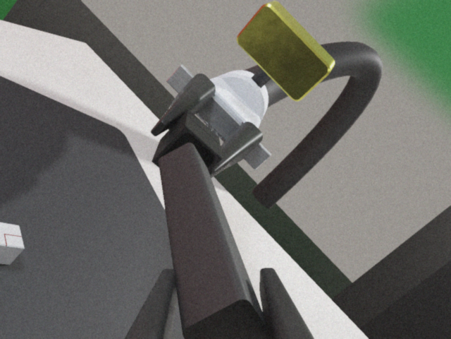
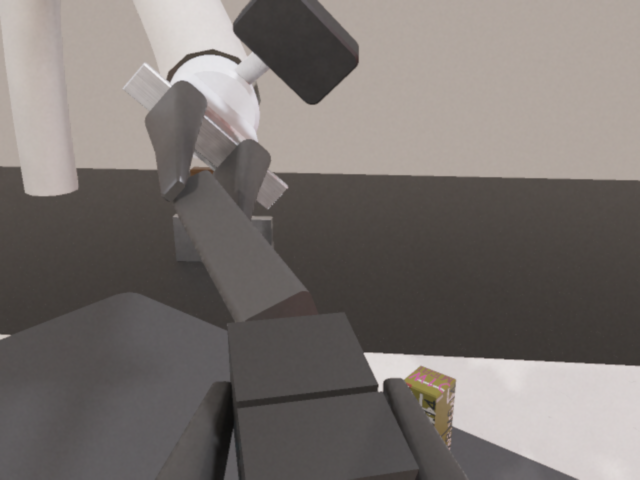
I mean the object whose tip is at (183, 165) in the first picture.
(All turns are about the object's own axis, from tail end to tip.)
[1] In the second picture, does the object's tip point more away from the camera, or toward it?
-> Toward
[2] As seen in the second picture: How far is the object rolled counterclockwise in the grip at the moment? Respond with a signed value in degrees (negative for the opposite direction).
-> -26
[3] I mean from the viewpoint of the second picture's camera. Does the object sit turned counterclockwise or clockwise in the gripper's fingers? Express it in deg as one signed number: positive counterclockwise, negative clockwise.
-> -26
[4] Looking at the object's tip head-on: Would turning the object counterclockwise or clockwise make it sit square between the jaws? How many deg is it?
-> Counterclockwise, 26°
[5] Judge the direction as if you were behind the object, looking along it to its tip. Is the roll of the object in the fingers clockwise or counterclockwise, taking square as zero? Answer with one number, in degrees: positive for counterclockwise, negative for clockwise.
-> 26
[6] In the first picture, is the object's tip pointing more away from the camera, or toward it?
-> Away
